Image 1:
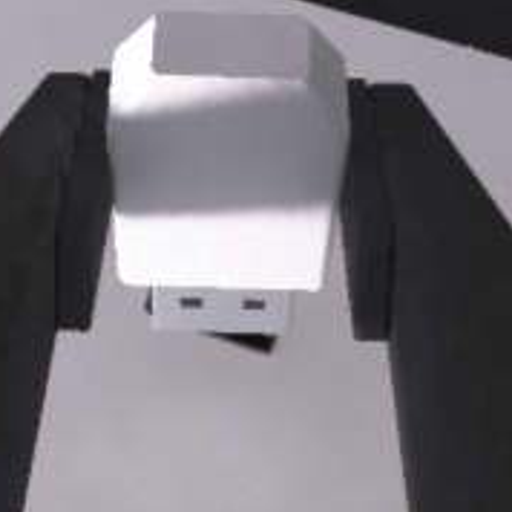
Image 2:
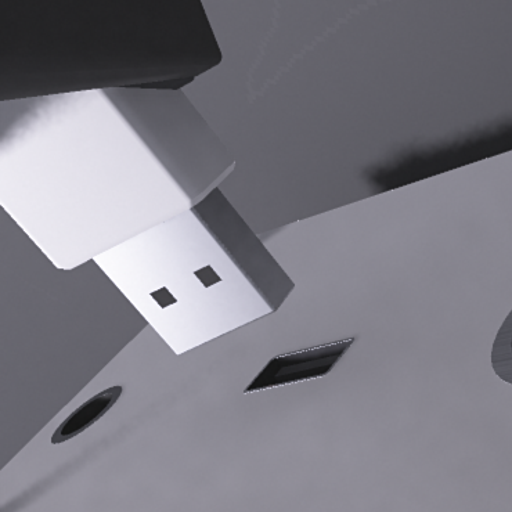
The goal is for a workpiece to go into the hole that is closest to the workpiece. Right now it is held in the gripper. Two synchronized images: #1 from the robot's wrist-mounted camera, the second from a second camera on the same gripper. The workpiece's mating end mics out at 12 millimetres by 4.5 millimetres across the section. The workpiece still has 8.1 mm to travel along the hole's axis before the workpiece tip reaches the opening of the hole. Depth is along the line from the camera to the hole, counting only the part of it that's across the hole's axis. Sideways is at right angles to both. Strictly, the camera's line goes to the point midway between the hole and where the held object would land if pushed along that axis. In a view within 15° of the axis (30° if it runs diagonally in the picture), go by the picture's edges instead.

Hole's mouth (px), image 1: [214, 305]
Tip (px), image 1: [222, 306]
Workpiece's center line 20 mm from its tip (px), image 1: [226, 191]
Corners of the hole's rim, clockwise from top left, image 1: [163, 260], [282, 301], [269, 353], [146, 310]
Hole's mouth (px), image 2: [298, 365]
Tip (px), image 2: [237, 321]
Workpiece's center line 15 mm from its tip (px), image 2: [128, 191]
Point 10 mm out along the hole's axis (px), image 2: [232, 289]
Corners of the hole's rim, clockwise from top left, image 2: [273, 358], [353, 339], [326, 373], [245, 391]
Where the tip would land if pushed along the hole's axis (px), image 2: [292, 383]
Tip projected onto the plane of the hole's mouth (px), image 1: [220, 340]
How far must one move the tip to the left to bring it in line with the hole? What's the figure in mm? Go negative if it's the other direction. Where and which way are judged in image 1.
0.7
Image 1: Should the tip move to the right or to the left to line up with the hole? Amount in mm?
0.7 mm left
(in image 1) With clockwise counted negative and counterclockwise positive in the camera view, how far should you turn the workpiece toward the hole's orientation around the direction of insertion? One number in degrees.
-16°
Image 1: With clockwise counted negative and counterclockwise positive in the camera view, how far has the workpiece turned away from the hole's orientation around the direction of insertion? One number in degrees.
+16°
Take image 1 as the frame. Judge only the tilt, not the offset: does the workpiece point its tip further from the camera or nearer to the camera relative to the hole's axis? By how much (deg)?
3° nearer
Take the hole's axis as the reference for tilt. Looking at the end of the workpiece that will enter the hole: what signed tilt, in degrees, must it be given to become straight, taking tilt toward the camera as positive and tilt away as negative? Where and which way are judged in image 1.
-3°
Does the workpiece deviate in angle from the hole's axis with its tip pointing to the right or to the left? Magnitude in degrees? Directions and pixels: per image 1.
1° right
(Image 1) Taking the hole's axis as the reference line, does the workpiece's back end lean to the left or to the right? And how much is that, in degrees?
1° left
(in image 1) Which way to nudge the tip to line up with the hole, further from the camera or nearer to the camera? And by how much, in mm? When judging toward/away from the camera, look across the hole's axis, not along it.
3.0 mm further
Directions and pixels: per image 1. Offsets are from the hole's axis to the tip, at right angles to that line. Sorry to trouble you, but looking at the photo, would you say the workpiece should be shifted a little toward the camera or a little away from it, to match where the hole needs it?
away
